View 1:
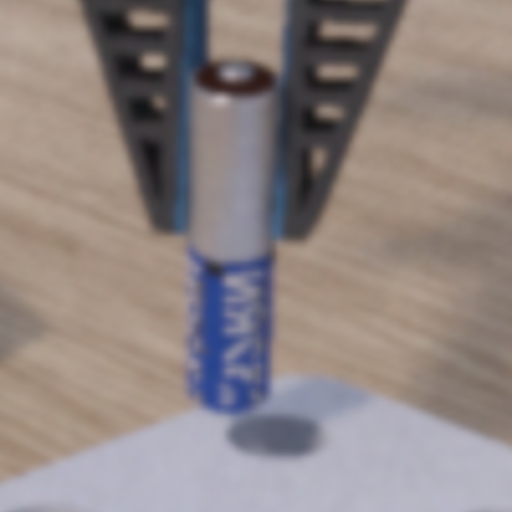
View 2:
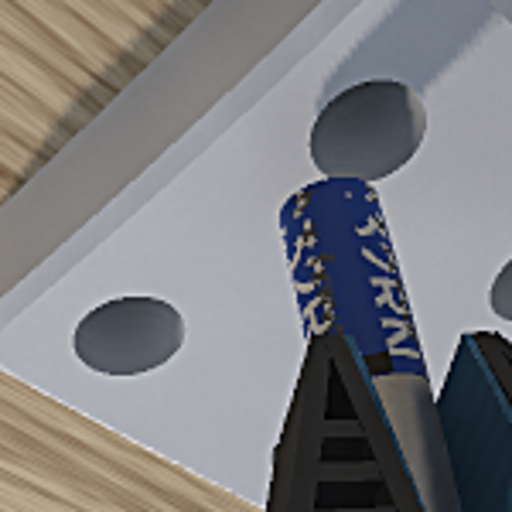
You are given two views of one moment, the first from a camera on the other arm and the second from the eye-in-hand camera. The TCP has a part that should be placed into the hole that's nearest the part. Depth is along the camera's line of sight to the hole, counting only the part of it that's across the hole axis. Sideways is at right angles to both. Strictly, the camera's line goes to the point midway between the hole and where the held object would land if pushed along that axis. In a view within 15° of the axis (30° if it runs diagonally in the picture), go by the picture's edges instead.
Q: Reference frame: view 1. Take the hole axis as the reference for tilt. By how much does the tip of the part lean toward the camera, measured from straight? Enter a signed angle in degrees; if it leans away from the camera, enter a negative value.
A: -14°
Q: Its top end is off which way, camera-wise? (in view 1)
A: Toward the camera.
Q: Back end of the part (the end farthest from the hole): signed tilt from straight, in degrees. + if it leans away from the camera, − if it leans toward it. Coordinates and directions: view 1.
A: -14°
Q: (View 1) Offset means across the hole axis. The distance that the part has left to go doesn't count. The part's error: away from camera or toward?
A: Toward the camera.
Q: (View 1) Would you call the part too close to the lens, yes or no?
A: Yes
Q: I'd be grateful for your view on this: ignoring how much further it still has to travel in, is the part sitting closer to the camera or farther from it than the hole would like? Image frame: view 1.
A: closer
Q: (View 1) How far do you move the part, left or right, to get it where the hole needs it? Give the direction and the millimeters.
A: 6.4 mm right
